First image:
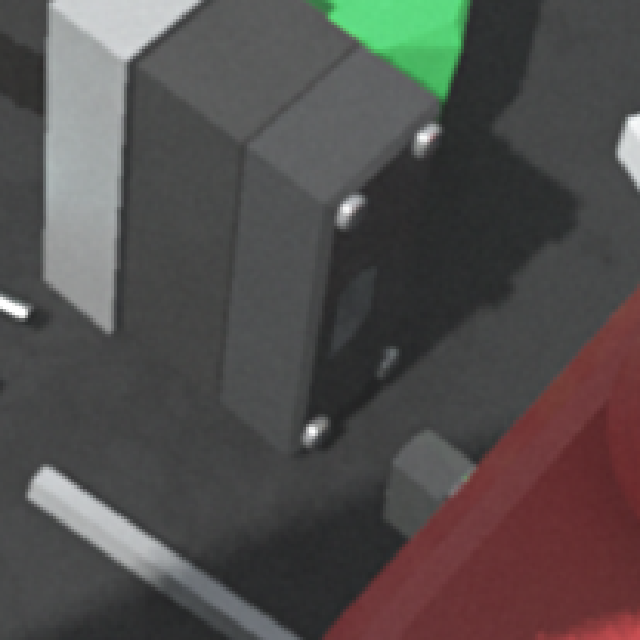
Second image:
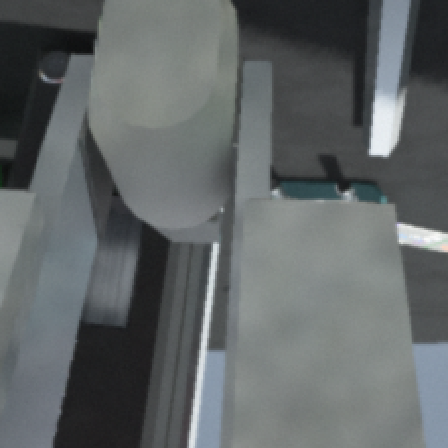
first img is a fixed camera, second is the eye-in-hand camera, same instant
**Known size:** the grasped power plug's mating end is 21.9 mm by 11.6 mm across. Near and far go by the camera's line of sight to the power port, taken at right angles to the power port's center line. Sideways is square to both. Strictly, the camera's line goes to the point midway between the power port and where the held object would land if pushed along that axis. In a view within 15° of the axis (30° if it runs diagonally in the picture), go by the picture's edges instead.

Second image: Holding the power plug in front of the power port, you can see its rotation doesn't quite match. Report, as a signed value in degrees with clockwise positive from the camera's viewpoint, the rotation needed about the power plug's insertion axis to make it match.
+4 degrees

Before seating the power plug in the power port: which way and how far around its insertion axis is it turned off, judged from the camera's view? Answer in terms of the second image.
counterclockwise 4°

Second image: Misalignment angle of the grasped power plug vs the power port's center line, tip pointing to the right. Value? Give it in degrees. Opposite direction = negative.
-1

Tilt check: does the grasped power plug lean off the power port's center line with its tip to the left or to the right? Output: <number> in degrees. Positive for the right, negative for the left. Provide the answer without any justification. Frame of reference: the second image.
-1

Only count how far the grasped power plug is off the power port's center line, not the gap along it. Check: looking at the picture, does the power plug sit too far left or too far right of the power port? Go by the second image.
Too far right
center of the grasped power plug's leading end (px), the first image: (406, 468)
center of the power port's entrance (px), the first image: (354, 306)
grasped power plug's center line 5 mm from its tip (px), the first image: (426, 485)
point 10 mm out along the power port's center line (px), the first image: (394, 337)
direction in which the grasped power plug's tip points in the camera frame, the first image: [-0.73, -0.50, 0.47]
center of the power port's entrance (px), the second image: (101, 257)
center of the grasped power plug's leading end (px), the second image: (185, 169)
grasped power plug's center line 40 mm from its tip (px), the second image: (159, 41)
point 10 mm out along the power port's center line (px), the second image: (91, 244)
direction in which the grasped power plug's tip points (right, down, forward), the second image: [-0.01, 0.39, 0.92]
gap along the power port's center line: 2.66 cm
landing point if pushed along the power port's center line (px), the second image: (196, 216)
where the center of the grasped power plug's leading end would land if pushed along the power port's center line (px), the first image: (298, 382)
